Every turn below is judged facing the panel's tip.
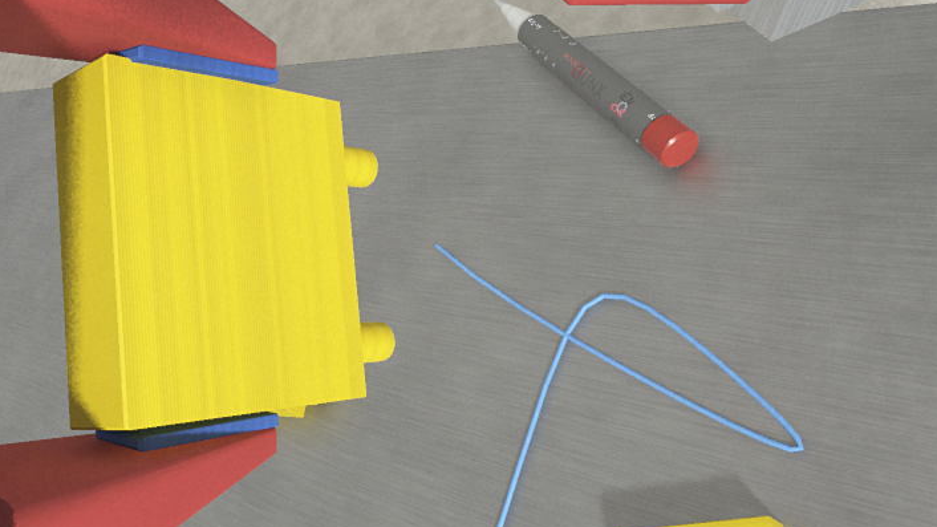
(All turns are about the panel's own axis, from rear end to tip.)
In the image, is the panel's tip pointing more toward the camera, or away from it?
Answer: Away

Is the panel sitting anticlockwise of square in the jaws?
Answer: No

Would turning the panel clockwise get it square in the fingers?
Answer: No
